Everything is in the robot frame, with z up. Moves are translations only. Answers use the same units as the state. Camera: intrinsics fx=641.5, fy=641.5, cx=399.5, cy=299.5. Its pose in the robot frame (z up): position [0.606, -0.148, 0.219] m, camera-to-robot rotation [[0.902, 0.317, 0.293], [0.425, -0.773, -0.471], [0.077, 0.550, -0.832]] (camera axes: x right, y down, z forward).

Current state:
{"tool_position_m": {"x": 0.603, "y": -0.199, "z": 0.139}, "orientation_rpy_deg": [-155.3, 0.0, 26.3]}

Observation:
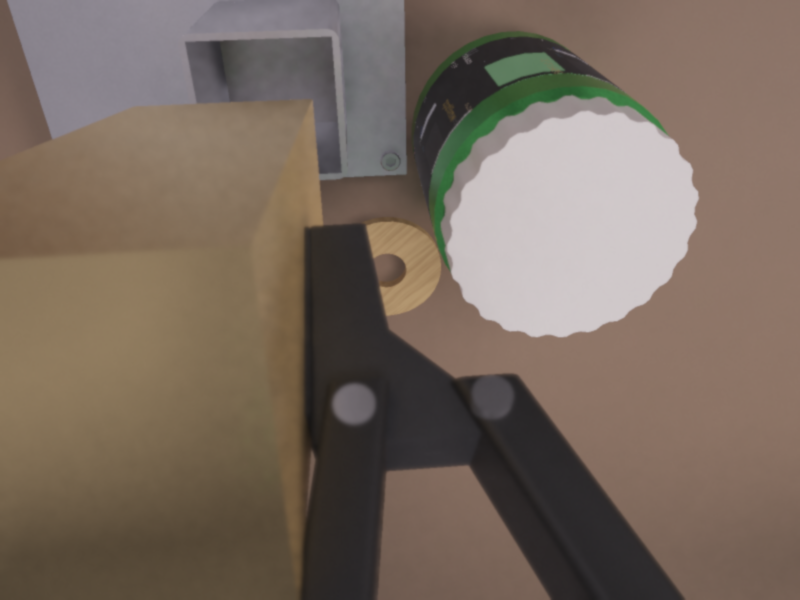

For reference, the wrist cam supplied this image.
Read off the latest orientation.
[-155.3, 0.0, 26.3]

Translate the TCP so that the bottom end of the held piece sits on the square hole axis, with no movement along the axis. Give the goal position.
{"x": 0.604, "y": -0.194, "z": 0.139}

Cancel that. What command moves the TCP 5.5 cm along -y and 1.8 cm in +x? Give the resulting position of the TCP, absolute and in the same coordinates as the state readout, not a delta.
{"x": 0.621, "y": -0.254, "z": 0.139}
